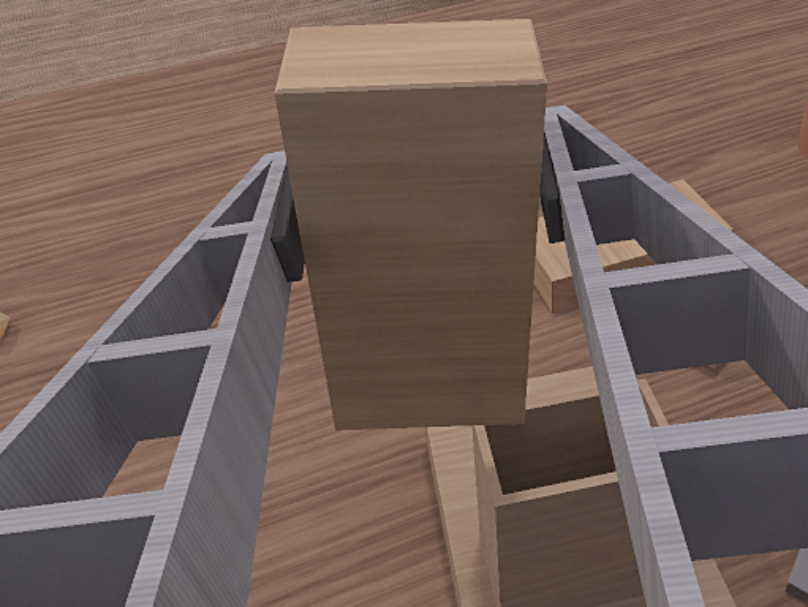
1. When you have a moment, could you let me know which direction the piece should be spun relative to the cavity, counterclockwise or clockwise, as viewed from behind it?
Counterclockwise

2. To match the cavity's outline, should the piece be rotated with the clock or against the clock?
against

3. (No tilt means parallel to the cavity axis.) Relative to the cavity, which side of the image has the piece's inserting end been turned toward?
Left

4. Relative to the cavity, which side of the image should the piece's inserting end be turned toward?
Right

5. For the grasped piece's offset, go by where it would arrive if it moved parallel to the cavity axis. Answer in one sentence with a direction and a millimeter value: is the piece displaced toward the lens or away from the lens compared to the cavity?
It is displaced 8.1 mm toward the lens.

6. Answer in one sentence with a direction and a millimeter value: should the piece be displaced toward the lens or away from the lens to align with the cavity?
It should be displaced 8.1 mm away from the lens.

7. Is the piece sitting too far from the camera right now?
No

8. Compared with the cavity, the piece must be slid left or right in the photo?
Right

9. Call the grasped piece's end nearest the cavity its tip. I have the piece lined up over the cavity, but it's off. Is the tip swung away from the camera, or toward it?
Away from the camera.
